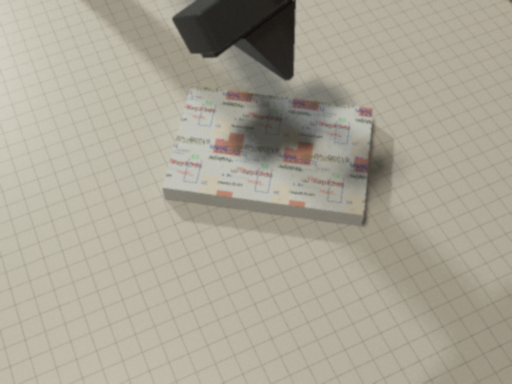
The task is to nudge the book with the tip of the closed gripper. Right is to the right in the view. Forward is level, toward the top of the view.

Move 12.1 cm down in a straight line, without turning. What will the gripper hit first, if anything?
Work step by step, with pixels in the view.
Path of the gripper's tip: [289, 78] to [283, 161]
Height above the table: 13.1 cm to 0.9 cm
After 10.9 cm, a finger hits the book at [283, 154].
Answer: The book
